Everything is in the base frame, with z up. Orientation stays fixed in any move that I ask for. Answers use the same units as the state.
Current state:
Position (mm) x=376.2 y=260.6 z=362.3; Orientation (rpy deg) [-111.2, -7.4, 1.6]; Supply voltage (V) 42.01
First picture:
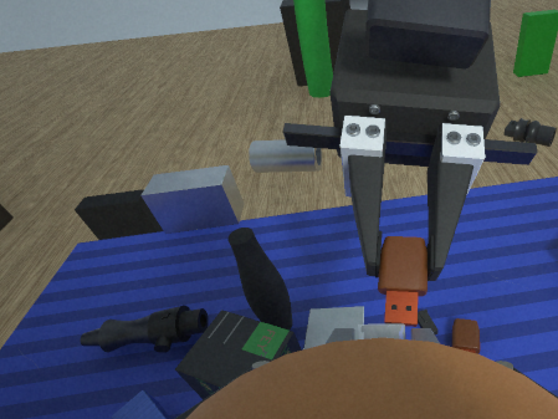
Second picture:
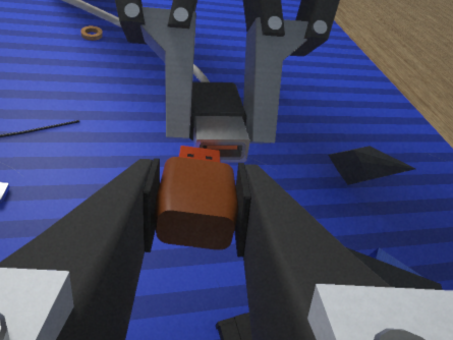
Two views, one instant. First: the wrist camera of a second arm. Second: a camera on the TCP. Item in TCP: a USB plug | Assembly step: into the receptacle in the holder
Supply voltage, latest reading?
42.01 V
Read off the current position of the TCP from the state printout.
x=376.2 y=260.6 z=362.3
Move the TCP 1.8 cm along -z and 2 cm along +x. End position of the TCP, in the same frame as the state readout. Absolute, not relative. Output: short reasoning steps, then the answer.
Now at x=376.2 y=260.6 z=362.3
Move by x=20.0 y=0.0 z=-18.0
x: 376.2 + 20.0 = 396.2
y: 260.6 + 0.0 = 260.6
z: 362.3 - 18.0 = 344.3
So: x=396.2 y=260.6 z=344.3
